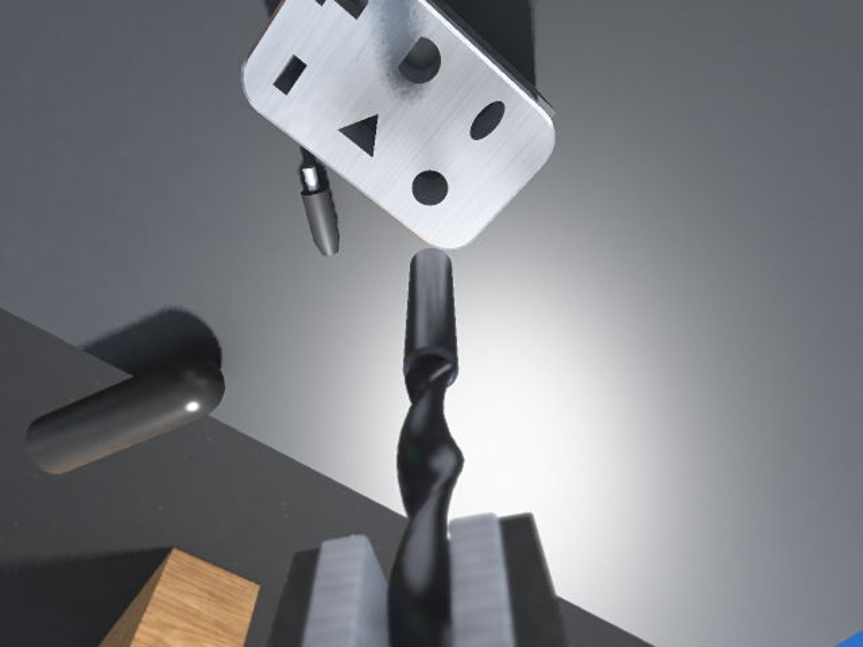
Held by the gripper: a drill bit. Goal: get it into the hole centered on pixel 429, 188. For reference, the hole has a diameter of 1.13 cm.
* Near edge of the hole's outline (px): (430, 170)
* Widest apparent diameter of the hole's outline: 37 px
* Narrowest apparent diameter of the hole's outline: 35 px
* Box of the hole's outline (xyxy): [411, 170, 448, 205]
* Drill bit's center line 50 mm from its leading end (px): (430, 371)
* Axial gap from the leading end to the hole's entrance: 37.4 mm
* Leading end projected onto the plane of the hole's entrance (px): (431, 216)
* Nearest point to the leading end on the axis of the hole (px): (429, 233)

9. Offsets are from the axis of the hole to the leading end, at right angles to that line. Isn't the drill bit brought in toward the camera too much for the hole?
No

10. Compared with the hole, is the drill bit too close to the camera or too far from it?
Too far
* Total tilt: 0°
